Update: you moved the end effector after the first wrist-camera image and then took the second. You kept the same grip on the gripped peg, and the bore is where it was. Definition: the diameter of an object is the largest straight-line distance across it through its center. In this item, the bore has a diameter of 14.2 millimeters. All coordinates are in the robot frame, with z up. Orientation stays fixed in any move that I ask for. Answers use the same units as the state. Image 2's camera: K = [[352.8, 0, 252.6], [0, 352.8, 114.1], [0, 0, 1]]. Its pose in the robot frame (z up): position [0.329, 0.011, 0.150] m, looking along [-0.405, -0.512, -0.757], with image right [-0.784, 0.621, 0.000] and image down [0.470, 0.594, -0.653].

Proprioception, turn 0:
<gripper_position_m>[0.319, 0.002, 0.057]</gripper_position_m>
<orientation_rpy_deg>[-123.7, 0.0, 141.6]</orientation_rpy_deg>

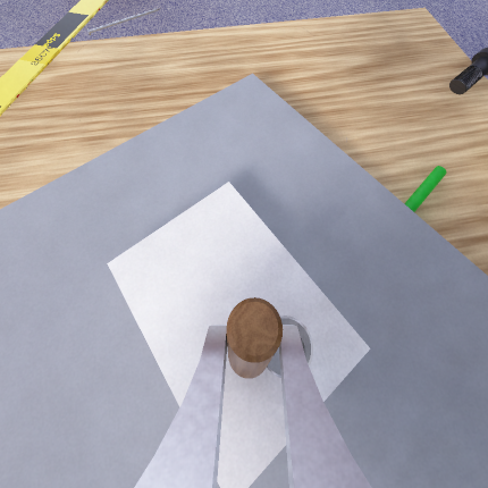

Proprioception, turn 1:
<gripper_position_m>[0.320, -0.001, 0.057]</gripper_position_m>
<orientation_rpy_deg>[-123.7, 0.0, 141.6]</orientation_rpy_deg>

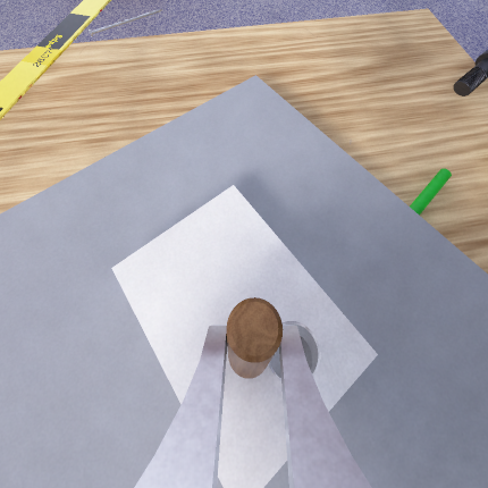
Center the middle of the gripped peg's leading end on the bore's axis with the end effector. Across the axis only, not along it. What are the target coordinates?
[0.310, 0.006, 0.057]
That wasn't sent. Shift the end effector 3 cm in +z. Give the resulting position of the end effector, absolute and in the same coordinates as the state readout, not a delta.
[0.320, -0.001, 0.087]
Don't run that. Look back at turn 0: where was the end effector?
[0.319, 0.002, 0.057]
